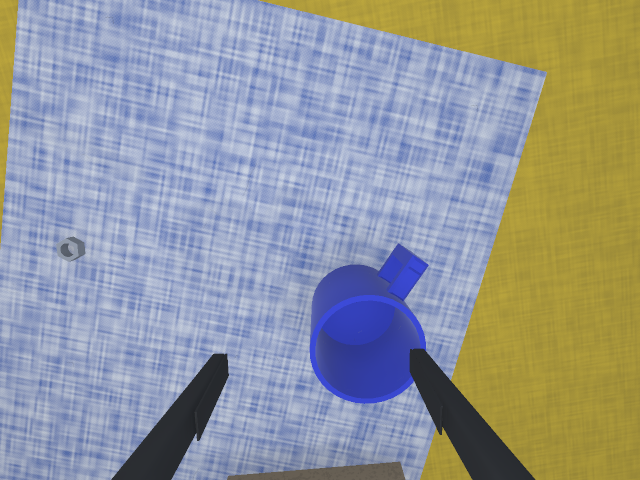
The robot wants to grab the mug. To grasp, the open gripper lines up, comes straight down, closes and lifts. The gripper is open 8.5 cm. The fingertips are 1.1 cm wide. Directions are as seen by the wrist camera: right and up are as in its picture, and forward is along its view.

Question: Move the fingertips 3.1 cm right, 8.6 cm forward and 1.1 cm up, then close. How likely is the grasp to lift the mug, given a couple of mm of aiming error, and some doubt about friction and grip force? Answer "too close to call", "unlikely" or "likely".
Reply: likely

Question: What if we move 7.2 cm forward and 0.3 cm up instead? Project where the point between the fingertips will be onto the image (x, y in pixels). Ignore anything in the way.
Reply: (319, 320)

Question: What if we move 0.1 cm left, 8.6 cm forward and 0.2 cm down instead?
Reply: (317, 323)
